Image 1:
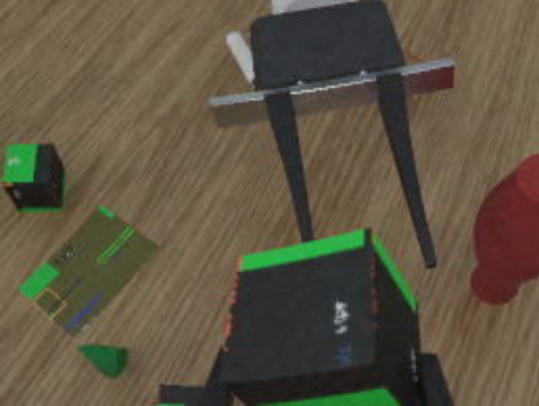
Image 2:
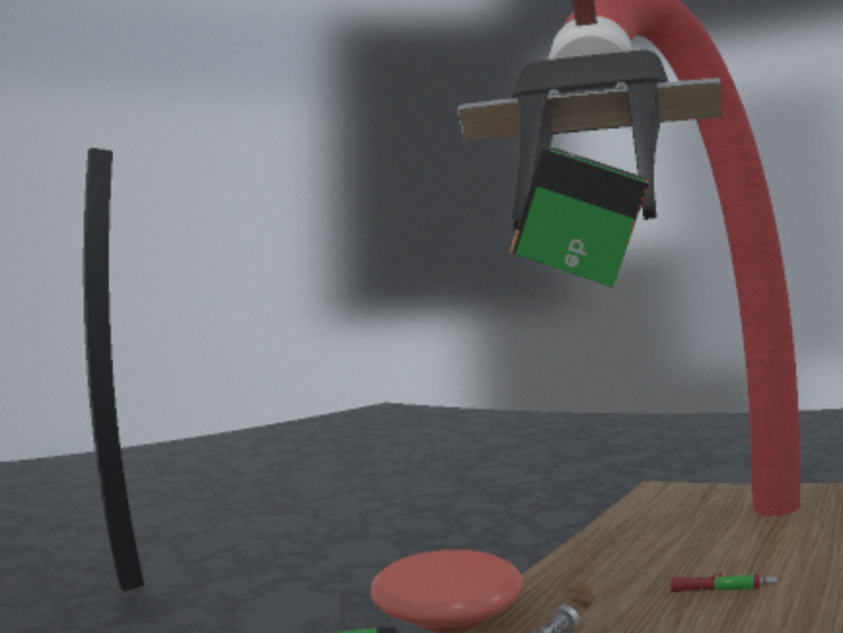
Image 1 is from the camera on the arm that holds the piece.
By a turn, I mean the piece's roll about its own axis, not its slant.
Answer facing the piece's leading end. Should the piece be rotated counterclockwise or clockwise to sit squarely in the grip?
Counterclockwise
